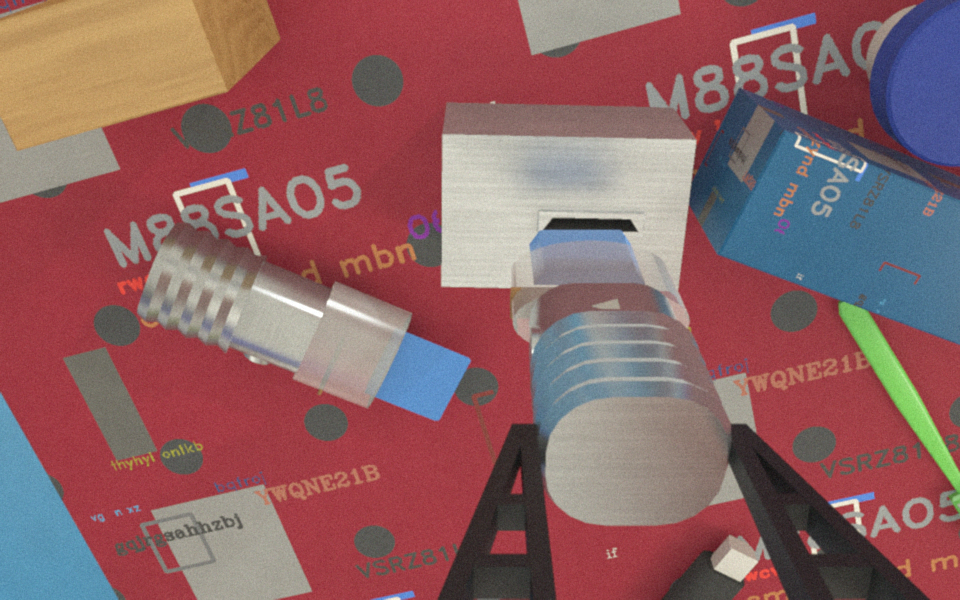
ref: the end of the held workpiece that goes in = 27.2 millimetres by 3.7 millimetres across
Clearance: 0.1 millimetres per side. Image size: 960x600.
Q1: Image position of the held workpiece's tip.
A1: [579, 236]
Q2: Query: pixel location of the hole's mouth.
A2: [591, 224]
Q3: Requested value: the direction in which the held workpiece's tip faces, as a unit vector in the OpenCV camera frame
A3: [0.00, -0.43, 0.90]
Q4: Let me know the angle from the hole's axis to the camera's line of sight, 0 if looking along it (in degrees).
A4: 22 degrees
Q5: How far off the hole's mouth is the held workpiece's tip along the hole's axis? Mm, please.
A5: 18 mm
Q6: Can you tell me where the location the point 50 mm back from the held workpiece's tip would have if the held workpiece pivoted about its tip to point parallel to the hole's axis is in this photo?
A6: [600, 320]
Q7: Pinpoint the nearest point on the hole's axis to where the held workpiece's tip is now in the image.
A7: [598, 249]
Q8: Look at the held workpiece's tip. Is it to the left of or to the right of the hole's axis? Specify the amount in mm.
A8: left, 4 mm
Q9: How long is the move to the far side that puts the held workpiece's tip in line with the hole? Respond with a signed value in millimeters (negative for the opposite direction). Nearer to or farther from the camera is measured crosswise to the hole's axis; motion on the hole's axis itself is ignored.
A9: 5
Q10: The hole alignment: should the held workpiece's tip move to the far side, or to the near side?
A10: far side
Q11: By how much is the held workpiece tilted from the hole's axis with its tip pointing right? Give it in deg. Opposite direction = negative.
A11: 0
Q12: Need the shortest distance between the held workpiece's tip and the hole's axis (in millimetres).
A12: 6 mm
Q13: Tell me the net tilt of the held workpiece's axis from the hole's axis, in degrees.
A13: 0 degrees
